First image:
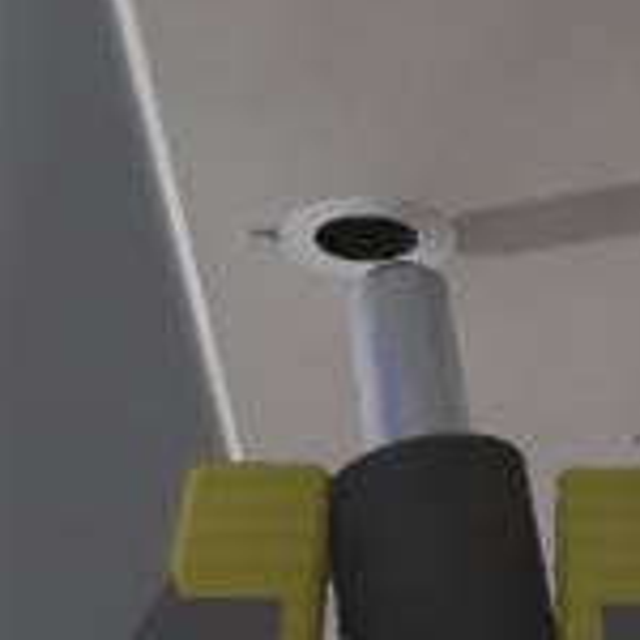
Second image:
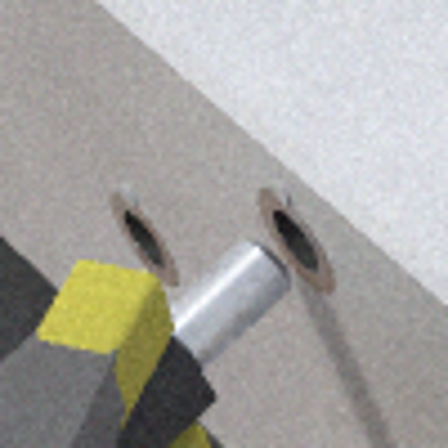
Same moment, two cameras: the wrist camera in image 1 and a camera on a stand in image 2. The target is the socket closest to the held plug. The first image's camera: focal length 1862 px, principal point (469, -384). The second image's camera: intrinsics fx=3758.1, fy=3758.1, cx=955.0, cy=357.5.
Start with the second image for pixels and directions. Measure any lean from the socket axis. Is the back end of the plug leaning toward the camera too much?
No
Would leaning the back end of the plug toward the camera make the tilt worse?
No
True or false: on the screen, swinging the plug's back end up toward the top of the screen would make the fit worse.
False
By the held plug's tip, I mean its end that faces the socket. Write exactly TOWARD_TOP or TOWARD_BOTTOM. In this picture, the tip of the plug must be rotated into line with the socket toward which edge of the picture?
TOWARD_BOTTOM
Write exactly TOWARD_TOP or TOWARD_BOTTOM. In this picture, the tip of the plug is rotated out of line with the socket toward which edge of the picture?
TOWARD_TOP
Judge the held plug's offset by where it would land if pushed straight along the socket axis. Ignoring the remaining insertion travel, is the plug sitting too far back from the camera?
Yes.
